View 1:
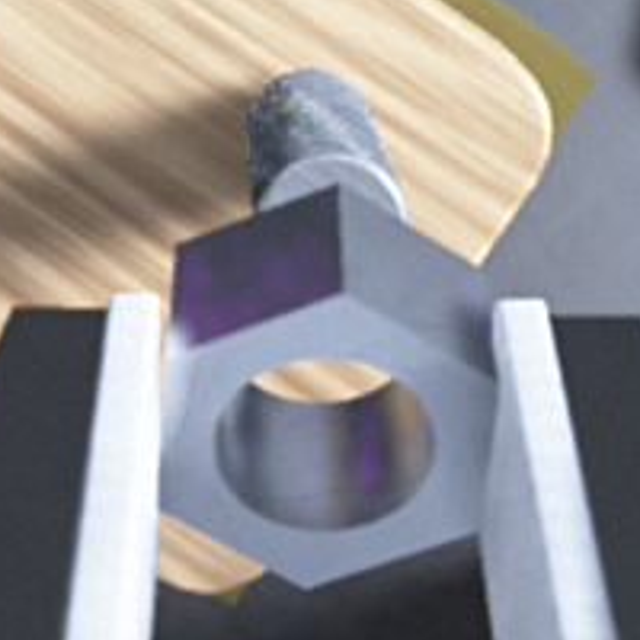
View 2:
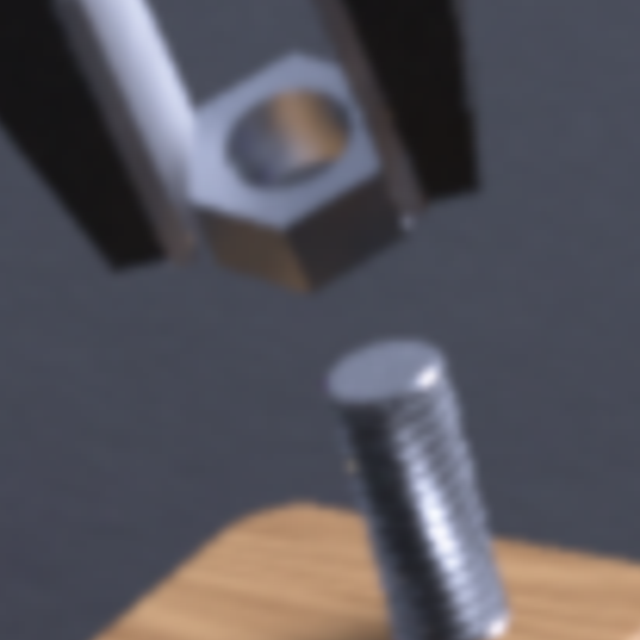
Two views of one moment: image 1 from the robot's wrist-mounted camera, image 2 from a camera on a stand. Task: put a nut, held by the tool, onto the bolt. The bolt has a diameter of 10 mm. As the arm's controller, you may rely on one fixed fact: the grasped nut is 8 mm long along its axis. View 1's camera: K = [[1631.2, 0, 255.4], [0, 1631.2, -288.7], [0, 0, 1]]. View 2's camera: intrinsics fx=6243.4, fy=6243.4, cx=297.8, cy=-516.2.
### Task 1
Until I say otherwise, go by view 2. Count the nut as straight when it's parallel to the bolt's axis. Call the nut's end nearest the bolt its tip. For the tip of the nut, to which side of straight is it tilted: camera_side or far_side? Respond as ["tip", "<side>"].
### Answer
["tip", "far_side"]
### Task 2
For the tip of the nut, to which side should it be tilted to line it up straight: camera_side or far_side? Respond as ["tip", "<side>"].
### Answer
["tip", "camera_side"]
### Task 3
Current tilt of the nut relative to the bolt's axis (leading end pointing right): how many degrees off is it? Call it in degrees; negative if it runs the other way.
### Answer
6
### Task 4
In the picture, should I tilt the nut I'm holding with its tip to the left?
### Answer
Yes
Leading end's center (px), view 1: [320, 322]
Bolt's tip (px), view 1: [332, 231]
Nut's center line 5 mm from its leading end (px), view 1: [322, 393]
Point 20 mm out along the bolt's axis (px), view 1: [361, 362]
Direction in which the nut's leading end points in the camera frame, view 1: [0.01, -0.36, 0.93]
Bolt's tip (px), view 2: [382, 370]
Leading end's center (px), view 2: [317, 209]
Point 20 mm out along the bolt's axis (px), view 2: [323, 152]
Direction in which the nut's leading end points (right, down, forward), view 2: [0.28, 0.73, 0.63]
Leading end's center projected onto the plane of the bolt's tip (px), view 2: [362, 373]
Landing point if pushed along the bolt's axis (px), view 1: [304, 229]
